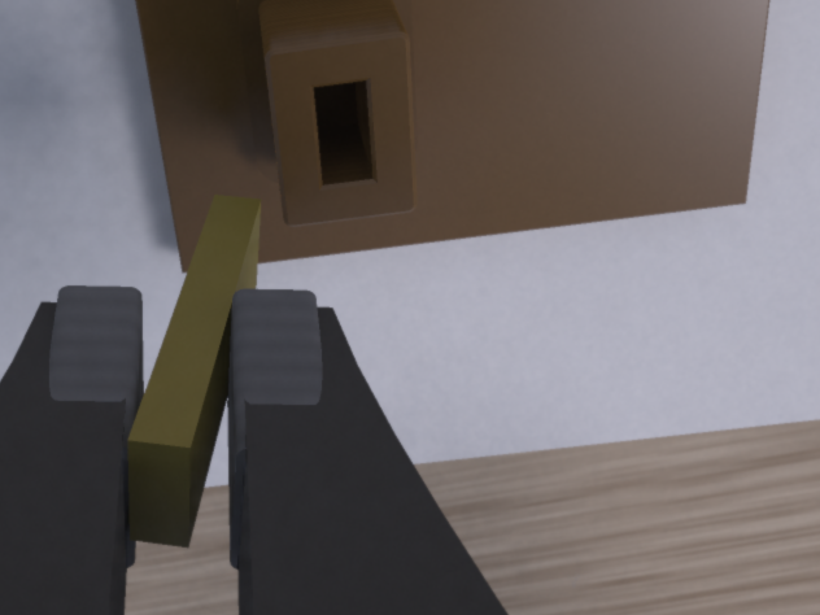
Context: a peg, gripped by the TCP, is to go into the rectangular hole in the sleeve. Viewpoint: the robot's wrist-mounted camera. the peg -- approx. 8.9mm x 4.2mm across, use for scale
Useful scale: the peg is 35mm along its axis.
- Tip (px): (236, 240)
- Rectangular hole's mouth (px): (344, 135)
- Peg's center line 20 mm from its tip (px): (198, 366)
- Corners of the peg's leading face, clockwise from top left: (214, 194), (261, 199), (256, 285), (212, 280)
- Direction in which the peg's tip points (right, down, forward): [0.17, -0.57, 0.81]
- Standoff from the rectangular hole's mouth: 1.6 mm
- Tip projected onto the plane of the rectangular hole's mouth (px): (235, 232)
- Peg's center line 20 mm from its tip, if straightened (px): (242, 363)

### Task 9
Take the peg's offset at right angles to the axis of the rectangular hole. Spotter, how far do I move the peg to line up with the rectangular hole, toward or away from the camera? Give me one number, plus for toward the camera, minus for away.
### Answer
+7.9 mm

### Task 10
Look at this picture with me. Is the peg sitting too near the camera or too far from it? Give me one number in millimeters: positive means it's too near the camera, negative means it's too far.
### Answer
-7.9 mm

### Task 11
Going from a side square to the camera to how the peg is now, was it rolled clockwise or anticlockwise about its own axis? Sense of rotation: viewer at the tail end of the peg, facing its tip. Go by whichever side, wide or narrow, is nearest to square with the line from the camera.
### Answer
Anticlockwise

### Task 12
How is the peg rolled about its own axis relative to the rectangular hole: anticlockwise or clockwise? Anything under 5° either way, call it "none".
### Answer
Clockwise

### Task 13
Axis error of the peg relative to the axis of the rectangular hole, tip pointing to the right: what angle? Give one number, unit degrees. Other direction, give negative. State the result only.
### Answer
10

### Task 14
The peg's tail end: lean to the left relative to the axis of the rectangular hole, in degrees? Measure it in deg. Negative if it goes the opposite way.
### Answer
10

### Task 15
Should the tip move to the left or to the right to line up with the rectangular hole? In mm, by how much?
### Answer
10.7 mm right
